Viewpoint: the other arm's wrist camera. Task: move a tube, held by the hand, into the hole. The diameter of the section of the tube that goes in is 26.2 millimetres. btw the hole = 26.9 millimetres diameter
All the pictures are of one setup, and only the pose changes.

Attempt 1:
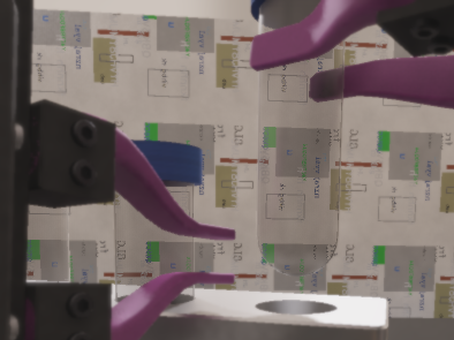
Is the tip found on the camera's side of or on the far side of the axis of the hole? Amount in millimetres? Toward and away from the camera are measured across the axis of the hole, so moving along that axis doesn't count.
Camera's side, 0.1 mm
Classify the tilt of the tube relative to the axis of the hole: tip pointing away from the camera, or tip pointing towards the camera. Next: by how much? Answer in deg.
0°
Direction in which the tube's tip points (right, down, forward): [-0.02, 0.99, 0.11]

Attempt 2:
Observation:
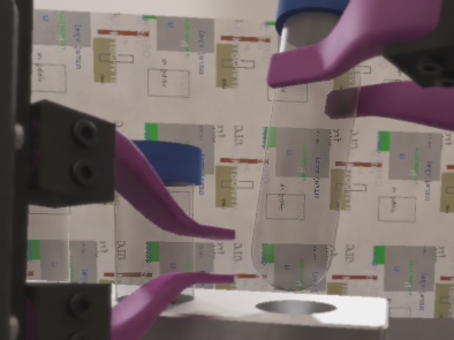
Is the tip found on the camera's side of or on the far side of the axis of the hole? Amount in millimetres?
Camera's side, 3.1 mm
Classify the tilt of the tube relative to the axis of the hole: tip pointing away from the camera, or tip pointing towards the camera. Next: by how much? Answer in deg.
Towards, 3°
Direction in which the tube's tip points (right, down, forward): [-0.15, 0.99, 0.06]

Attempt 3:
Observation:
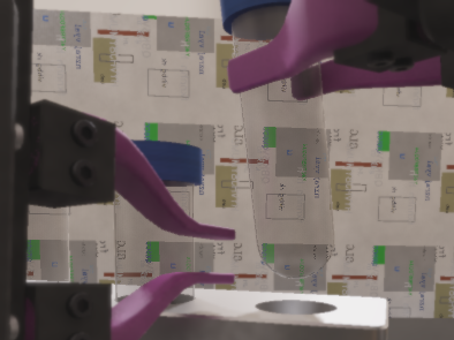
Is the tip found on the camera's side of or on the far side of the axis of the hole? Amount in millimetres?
Far side, 6.6 mm
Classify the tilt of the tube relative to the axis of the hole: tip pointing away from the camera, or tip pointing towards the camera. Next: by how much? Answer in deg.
Away, 3°
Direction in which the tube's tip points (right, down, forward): [0.10, 0.98, 0.17]

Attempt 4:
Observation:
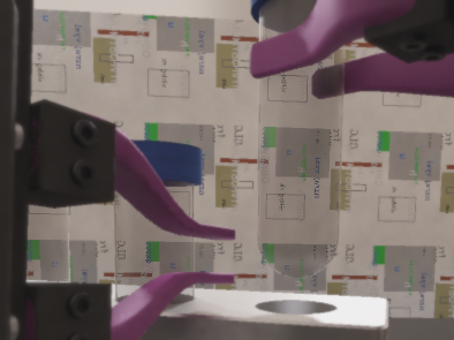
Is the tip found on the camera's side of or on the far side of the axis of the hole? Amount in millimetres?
0.0 mm
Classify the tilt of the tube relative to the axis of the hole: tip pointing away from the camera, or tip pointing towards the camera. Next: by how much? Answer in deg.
0°
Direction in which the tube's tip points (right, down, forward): [-0.02, 0.99, 0.11]
